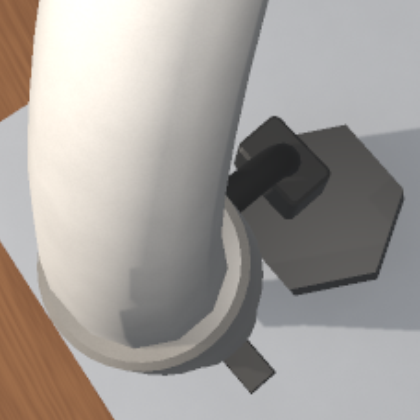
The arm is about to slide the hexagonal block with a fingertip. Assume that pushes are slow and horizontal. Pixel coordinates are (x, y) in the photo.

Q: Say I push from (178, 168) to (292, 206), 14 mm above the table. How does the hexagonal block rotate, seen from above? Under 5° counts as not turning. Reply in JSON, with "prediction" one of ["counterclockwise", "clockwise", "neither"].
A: {"prediction": "neither"}
